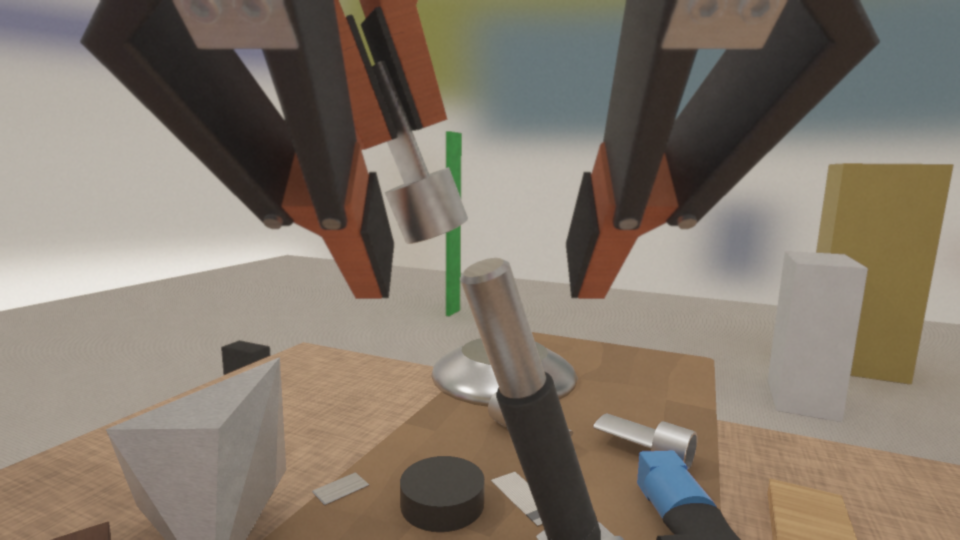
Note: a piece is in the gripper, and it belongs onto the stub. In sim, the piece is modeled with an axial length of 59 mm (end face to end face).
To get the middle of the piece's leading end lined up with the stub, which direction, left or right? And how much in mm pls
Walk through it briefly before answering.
Leading end at (437, 230), stub at (483, 267)
Gap along the axis ≈ 19.6 mm
Pushed straight on, it lands at (454, 277)
Its miss has a component of 31.0 px left
Scale that way ≈ 2.61 px/mm
Offset = 31.0 / 2.61 = 11.9 mm
Answer: Right, 11.9 mm
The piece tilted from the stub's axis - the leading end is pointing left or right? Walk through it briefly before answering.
Leading end at (437, 230)
30 mm back along its center line: (405, 152)
If it were straight, that would be at (408, 152)
The difference has a component of 3.3 px left
At about 2.85 px/mm, that's 3.3 / 2.85 = 1.2 mm
Its rear end leans asin(1.2 / 30) = 2° that way, so its leading end points right
Answer: Right
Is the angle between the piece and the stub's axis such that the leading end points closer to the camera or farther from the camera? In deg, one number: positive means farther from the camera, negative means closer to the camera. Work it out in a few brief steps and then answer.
If it were straight, the piece would be seen about 75° from end-on
It's seen about 81° from end-on
Its rear end leans 81 - 75 = 6° farther from the camera, so its leading end points closer to the camera
Answer: -6
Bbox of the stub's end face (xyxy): [463, 257, 503, 276]
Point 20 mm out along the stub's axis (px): (467, 218)
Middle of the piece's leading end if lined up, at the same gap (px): (467, 219)
